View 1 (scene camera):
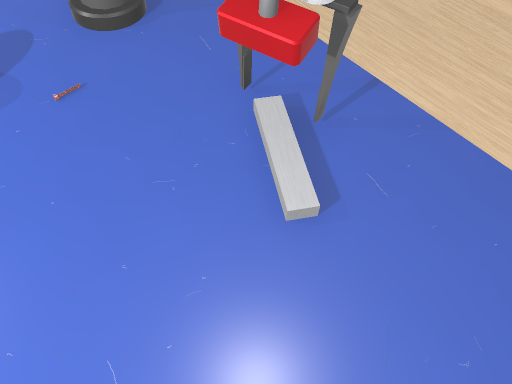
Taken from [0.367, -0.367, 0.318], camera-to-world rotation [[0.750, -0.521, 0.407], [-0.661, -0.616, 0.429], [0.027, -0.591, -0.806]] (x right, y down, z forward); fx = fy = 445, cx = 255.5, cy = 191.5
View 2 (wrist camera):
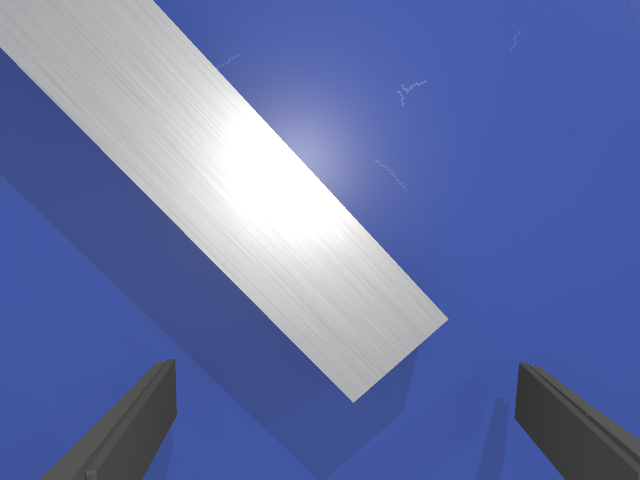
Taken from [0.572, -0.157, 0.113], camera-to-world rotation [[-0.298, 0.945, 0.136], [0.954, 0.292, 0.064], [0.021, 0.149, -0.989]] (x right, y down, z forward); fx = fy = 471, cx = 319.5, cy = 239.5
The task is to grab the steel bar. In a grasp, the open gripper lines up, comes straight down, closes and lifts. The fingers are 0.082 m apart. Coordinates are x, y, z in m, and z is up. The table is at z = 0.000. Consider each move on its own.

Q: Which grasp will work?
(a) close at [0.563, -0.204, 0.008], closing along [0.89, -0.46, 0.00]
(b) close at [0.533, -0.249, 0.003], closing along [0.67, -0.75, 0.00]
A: (a)

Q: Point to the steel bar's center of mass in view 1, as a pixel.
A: [283, 152]

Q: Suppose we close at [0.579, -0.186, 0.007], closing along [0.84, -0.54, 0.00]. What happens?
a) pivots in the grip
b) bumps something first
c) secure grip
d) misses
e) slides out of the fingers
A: c

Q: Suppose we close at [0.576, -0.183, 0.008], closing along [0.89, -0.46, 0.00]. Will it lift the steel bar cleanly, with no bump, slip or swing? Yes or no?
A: Yes

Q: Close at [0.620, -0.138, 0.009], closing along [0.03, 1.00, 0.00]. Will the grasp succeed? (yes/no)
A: no

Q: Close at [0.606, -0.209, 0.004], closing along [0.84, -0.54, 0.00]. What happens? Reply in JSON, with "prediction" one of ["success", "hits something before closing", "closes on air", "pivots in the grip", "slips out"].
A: {"prediction": "hits something before closing"}

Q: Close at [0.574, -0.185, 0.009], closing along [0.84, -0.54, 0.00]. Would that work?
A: Yes
